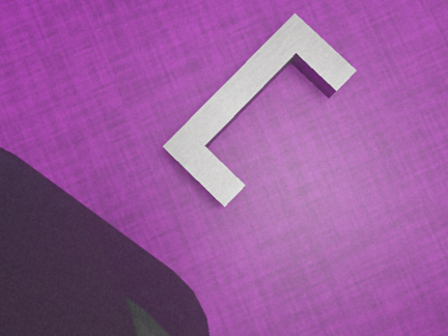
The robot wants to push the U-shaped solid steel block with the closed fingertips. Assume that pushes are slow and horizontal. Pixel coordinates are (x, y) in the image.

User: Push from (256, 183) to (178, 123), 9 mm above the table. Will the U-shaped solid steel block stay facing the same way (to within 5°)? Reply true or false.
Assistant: false
